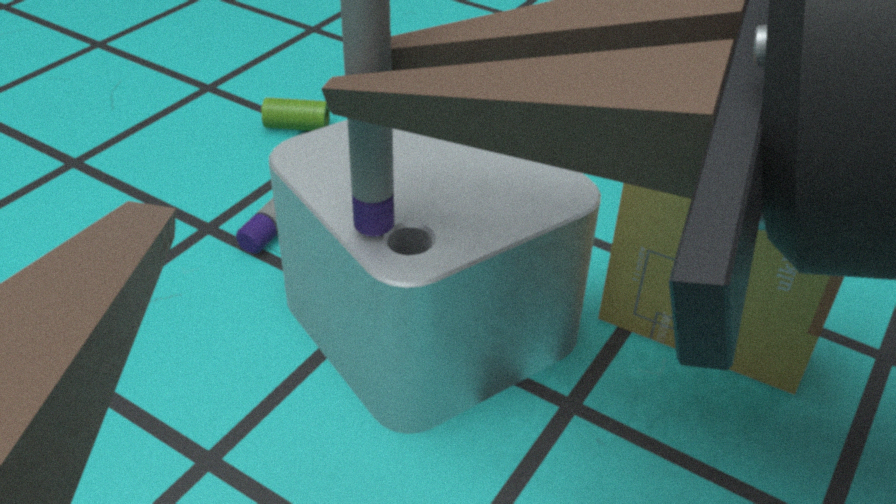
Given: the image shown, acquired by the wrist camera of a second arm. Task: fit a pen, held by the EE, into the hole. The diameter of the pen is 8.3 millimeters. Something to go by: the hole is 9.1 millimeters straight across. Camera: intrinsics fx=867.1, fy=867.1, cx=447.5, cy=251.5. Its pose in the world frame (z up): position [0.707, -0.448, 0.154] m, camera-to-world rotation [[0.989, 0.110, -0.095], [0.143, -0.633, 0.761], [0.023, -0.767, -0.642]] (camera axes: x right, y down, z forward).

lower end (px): (374, 226)
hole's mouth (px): (409, 238)
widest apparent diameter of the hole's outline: 45 px
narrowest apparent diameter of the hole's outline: 28 px
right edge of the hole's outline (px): (432, 237)
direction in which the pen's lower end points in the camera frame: [-0.02, 0.77, 0.64]
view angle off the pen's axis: 52 degrees

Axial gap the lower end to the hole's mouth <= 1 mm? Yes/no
yes
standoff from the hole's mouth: 1 mm
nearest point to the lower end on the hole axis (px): (409, 235)
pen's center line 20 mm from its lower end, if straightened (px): (370, 143)
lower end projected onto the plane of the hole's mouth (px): (374, 229)

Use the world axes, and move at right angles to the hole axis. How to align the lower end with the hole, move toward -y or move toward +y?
-y

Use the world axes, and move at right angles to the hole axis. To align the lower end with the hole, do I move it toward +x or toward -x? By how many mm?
8 mm +x

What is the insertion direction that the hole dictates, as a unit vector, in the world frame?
[0.00, 0.00, -1.00]

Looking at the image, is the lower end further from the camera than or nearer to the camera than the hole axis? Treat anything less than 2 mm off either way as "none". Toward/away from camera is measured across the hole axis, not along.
further

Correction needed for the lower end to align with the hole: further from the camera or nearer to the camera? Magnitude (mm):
3 mm nearer

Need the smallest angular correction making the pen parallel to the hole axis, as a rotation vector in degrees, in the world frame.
[0, 0, 0]

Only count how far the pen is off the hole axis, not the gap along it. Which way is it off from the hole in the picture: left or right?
Left
